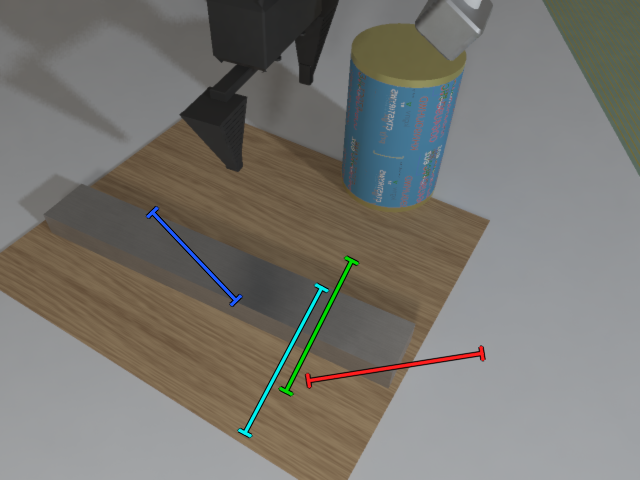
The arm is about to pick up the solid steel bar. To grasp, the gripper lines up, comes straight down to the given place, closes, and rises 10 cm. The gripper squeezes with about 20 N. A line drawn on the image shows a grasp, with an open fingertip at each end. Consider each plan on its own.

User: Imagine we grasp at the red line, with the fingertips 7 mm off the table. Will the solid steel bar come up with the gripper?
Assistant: No.

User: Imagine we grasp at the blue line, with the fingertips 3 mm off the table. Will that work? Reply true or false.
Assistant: false
